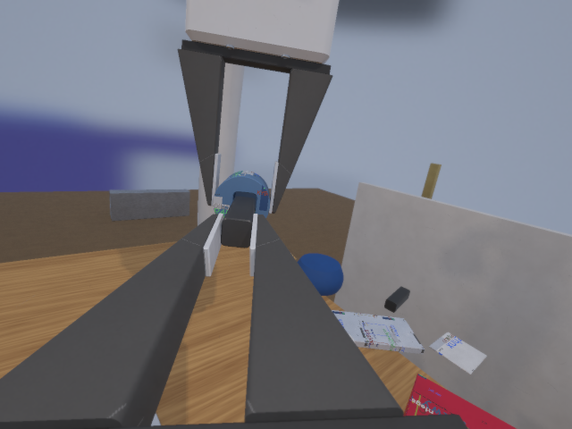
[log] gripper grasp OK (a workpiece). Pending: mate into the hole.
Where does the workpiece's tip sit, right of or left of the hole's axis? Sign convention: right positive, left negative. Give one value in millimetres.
0.8

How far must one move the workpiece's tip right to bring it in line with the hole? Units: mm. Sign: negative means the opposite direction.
-0.8

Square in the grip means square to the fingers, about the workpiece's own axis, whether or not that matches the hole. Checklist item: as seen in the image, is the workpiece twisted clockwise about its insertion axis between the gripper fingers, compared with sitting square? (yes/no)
Yes

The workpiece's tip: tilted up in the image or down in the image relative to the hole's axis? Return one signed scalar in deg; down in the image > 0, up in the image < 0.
0

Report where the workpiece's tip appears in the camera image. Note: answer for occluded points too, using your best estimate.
(244, 207)

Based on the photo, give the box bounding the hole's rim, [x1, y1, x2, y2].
[231, 191, 257, 217]

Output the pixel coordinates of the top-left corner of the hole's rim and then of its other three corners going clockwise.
(233, 191), (257, 194), (254, 217), (231, 214)

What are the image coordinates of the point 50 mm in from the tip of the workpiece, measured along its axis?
(236, 232)

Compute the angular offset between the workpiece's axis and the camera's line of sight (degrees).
15 deg

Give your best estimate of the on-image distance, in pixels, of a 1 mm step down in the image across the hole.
1.4

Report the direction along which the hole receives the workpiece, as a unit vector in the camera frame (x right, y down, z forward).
[-0.05, -0.26, 0.96]

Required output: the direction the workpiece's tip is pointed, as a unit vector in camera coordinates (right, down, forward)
[-0.06, -0.26, 0.96]

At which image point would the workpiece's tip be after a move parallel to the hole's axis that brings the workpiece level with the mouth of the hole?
(245, 204)

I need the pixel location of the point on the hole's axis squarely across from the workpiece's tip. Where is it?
(243, 207)
